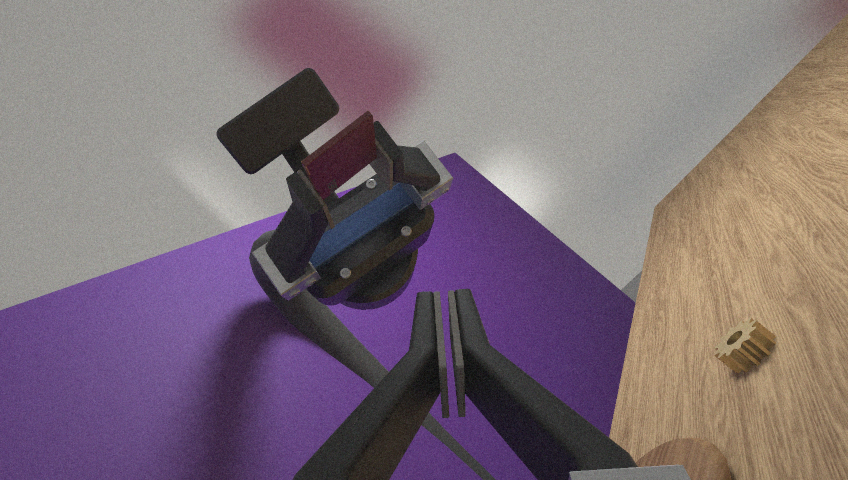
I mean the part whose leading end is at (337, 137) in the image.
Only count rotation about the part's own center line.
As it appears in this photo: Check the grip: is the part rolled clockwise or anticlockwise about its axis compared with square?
anticlockwise

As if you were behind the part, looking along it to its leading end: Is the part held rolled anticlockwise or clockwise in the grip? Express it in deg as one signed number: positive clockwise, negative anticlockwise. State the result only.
+5
